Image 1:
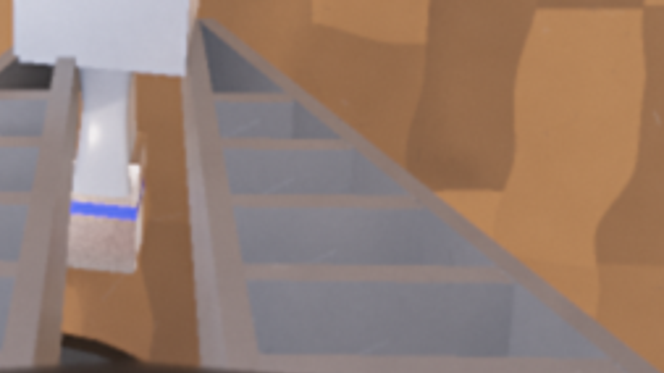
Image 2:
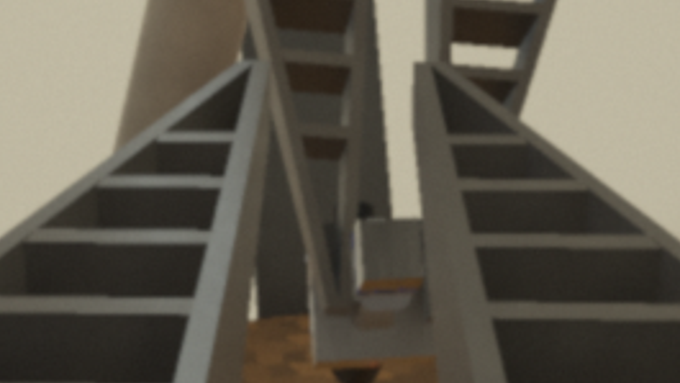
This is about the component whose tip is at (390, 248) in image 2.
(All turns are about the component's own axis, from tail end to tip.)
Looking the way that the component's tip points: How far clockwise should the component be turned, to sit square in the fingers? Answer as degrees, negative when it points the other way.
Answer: -6.7
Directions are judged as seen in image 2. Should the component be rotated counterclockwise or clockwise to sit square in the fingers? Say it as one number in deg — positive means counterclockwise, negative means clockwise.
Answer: -6.7
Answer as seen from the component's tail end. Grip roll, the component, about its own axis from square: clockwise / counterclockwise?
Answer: clockwise
